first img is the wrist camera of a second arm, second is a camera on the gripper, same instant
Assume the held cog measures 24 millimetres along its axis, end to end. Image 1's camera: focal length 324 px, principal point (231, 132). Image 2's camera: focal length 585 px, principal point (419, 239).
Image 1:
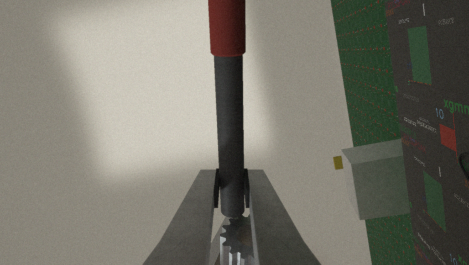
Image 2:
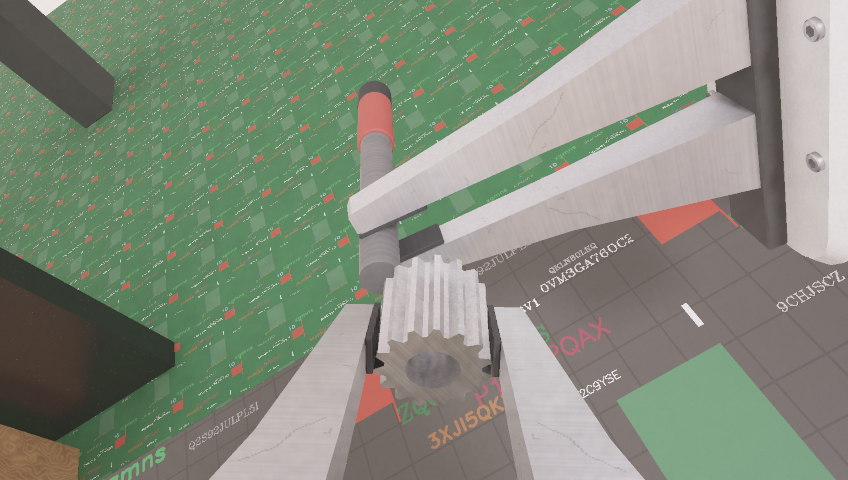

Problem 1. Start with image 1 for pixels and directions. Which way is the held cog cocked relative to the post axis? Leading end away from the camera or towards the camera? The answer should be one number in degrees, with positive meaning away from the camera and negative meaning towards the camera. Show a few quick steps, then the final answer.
Leading end at (250, 234)
10 mm back along its center line: (249, 251)
If it were straight, that would be at (250, 253)
The difference has a component of 1.7 px away from the camera
At about 1.7 px/mm, that's 1.7 / 1.7 = 1.0 mm
Its rear end leans asin(1.0 / 10) = 6° that way, so its leading end points towards the camera
=> -6

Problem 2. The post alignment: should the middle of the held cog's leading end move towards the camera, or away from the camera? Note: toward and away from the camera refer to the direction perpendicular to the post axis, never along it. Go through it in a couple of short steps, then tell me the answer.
Image 1: leading end at (250, 234), post at (232, 210)
Image 2: leading end at (434, 294), post at (380, 278)
Let g be the gap along the axis, d the offset away from image 1's camera, and s the offset to the right in image 1
s ≈ 7.5 mm
In image 1 it looks 10.2 mm out along the axis: 0.8 g - 0.6 d + 0.02 s = 10.2
In image 2 it looks 13.2 mm across the axis (right is positive): -0.91 d + 0.42 s = 13.2
Solving: g = 4.3 mm, d = -11.0 mm
=> Away

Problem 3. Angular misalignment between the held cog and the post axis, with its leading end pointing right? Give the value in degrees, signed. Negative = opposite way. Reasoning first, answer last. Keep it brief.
Leading end at (250, 234)
10 mm back along its center line: (249, 251)
If it were straight, that would be at (250, 253)
The difference has a component of 0.9 px left
At about 2.32 px/mm, that's 0.9 / 2.32 = 0.4 mm
Its rear end leans asin(0.4 / 10) = 2° that way, so its leading end points right
=> +2

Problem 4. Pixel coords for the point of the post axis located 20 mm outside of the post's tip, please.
(233, 245)

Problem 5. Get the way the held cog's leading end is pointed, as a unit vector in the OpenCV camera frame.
[0.01, -0.88, -0.48]

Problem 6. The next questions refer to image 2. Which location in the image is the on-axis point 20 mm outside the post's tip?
(382, 337)

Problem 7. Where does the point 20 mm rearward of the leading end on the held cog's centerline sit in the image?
(433, 357)

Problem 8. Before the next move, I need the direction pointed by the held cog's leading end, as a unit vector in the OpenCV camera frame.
[0.03, -0.61, 0.79]

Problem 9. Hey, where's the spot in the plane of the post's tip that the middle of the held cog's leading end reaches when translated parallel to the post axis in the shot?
(432, 282)

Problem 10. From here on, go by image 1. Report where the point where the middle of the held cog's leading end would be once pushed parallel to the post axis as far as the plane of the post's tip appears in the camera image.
(250, 226)
